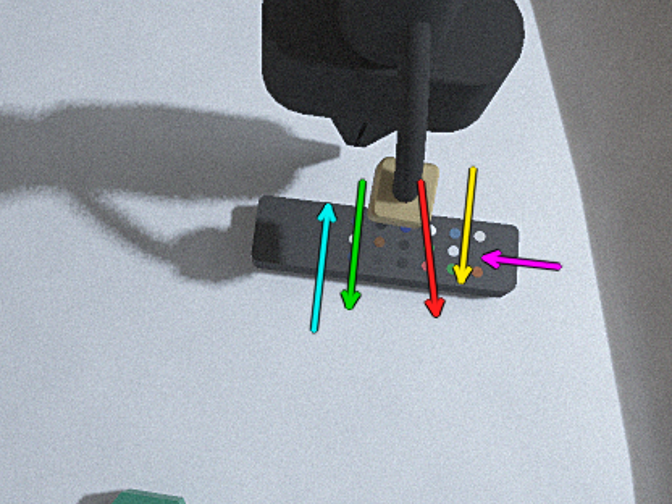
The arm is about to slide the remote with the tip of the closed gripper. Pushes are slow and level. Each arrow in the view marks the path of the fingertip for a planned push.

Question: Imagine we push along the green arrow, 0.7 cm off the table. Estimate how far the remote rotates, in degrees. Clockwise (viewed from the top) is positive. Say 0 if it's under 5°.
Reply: -42
